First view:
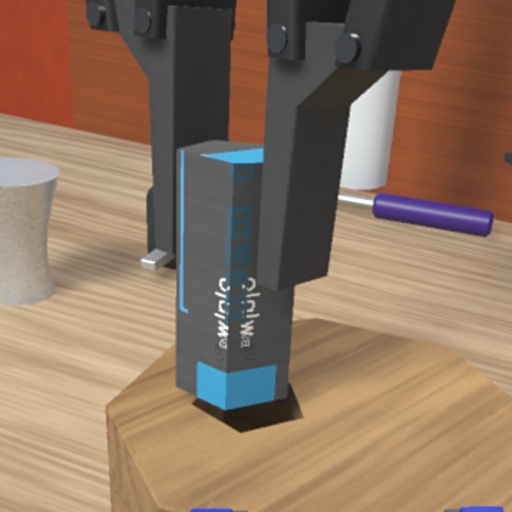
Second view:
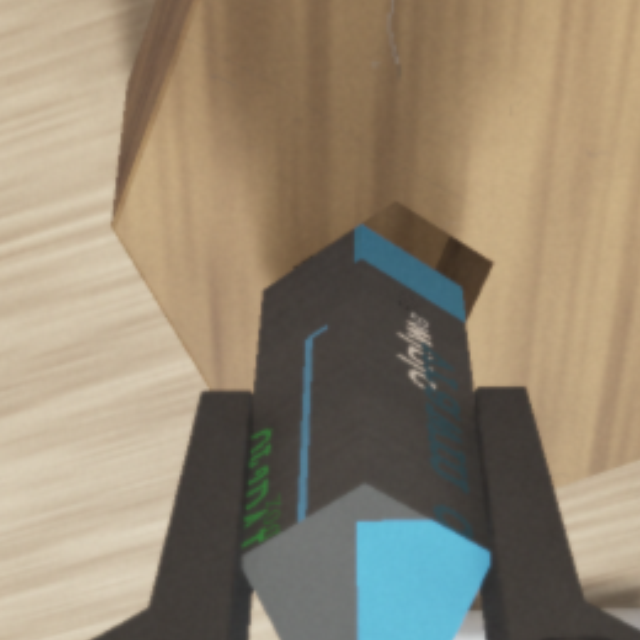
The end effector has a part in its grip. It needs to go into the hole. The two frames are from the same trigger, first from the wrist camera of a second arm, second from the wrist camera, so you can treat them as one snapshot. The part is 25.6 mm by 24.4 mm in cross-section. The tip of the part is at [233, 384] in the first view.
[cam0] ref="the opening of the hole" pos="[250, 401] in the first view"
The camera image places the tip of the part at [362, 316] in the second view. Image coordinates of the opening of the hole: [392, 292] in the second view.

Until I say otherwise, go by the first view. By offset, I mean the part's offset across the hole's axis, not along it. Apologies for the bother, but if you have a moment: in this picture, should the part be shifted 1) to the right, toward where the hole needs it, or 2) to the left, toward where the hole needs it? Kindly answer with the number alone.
1
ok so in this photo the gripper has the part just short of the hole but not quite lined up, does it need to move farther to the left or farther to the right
farther to the right
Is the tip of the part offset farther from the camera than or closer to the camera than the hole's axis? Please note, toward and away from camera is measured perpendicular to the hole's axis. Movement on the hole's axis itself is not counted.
farther
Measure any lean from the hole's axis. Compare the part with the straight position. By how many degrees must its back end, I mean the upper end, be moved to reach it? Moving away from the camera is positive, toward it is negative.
-5°
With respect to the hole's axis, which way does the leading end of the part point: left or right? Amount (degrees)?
0°
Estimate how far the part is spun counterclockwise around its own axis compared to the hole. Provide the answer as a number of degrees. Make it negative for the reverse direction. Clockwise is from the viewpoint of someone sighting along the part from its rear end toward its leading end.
1
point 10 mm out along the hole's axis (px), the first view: [252, 364]
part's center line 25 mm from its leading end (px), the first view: [237, 281]
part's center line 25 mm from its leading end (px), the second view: [364, 428]
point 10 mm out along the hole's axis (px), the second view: [399, 337]
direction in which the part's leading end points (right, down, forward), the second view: [-0.01, -0.61, 0.79]
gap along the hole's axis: 3.2 mm
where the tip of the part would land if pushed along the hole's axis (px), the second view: [360, 302]
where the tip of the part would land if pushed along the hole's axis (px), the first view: [233, 396]
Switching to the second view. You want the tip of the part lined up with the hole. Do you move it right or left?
right
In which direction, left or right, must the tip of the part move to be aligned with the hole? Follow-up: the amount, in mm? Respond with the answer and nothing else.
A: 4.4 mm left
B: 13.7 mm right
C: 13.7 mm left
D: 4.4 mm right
D
